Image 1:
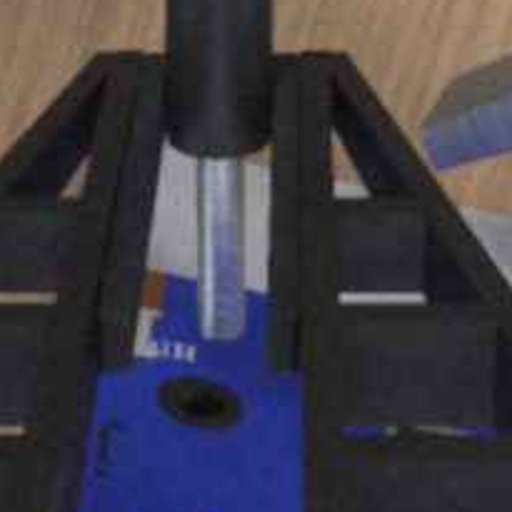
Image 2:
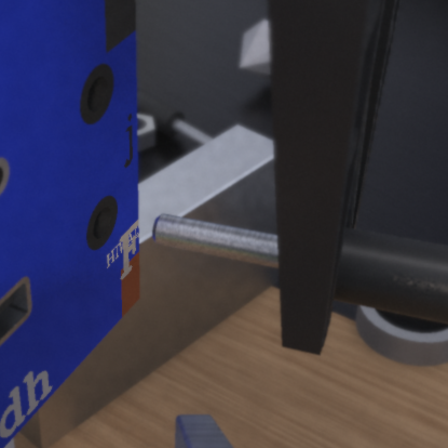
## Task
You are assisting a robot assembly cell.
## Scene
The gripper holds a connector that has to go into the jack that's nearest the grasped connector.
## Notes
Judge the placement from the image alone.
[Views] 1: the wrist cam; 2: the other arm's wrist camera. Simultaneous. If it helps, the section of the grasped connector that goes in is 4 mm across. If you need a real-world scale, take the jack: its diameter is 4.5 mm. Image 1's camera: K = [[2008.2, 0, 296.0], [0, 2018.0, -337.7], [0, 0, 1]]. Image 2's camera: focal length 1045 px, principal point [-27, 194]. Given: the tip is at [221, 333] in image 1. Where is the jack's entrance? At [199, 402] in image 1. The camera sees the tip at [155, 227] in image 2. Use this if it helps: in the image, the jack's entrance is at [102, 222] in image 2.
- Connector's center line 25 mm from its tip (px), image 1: [219, 56]
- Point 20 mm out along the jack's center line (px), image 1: [247, 194]
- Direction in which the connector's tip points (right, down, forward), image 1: [0.00, 0.98, 0.21]
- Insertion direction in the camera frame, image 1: [-0.21, 0.96, 0.21]
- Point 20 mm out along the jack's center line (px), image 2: [238, 272]
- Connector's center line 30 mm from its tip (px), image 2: [402, 275]
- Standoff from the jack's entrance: 8.4 mm
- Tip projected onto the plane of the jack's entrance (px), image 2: [100, 208]
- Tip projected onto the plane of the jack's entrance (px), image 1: [201, 420]

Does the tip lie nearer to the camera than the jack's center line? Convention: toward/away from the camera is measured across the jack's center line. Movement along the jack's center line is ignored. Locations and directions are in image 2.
Yes

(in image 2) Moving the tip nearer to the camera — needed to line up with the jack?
No

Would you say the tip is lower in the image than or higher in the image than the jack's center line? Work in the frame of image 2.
Higher

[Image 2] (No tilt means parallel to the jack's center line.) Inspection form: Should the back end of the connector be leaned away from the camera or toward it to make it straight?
The back end should be leaned 9.1° toward the camera.

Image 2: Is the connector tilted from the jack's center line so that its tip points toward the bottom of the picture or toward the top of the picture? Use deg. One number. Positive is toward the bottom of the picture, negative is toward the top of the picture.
8.3

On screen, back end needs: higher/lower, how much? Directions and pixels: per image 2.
Lower, 8.3°
